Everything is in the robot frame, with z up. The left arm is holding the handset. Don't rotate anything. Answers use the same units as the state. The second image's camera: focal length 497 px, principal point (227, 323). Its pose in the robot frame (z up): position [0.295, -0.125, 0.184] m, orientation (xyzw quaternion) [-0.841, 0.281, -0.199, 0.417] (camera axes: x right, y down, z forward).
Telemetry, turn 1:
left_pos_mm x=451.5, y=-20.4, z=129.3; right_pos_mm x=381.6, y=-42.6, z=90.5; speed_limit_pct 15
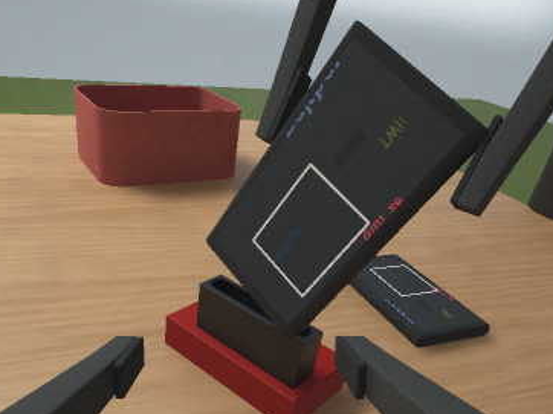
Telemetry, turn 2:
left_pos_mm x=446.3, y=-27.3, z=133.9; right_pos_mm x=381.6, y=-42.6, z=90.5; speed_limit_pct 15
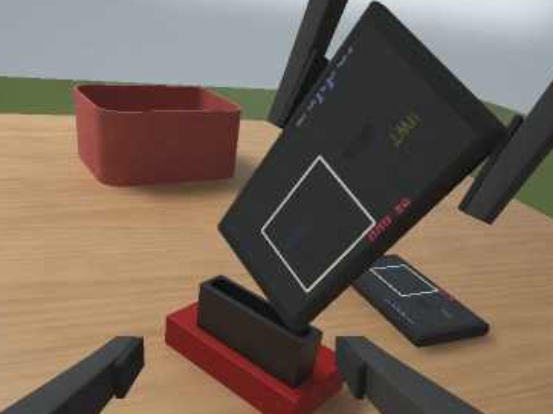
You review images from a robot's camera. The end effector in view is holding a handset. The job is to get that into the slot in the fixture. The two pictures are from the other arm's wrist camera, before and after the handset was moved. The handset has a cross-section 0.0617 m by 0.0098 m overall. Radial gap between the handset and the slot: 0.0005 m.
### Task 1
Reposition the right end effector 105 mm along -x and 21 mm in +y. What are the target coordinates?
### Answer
x=276.6, y=-21.6, z=90.5

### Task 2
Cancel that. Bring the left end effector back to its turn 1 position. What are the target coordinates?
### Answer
x=451.5, y=-20.4, z=129.3
